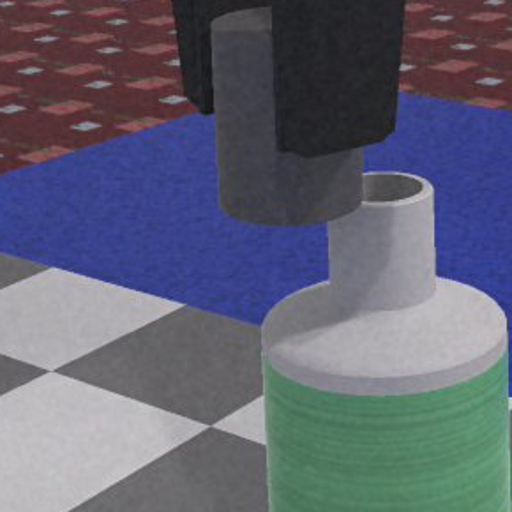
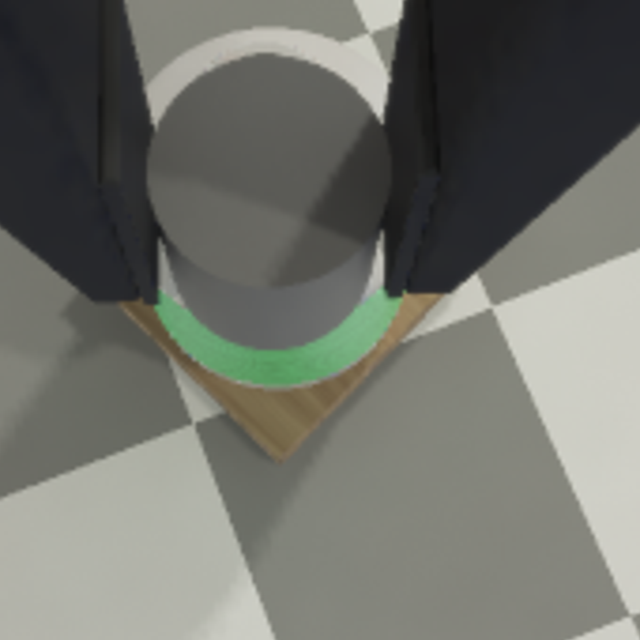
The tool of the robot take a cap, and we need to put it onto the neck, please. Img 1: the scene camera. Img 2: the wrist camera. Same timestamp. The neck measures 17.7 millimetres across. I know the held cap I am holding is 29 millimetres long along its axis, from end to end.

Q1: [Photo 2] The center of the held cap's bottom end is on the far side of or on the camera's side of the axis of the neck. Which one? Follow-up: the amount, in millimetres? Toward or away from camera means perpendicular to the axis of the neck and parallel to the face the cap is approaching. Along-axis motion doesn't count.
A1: Camera's side, 17 mm

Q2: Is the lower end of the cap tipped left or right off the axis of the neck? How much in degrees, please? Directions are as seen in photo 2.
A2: Left, 1 degree
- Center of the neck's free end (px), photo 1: (379, 187)
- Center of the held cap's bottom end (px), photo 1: (291, 201)
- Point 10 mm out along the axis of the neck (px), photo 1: (377, 129)
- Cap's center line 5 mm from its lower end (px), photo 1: (290, 171)
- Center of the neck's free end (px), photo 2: (264, 110)
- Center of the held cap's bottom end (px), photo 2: (271, 250)
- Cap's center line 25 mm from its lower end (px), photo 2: (269, 182)
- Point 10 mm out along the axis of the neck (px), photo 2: (261, 78)
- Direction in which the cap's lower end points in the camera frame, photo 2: [0.04, 0.29, 0.96]
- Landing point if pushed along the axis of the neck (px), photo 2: (271, 253)
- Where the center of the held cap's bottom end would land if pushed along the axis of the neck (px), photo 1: (291, 210)

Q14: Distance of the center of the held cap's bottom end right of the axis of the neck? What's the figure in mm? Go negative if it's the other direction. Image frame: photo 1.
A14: -14

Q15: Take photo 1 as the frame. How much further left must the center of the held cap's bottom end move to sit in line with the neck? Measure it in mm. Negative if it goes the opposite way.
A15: -14
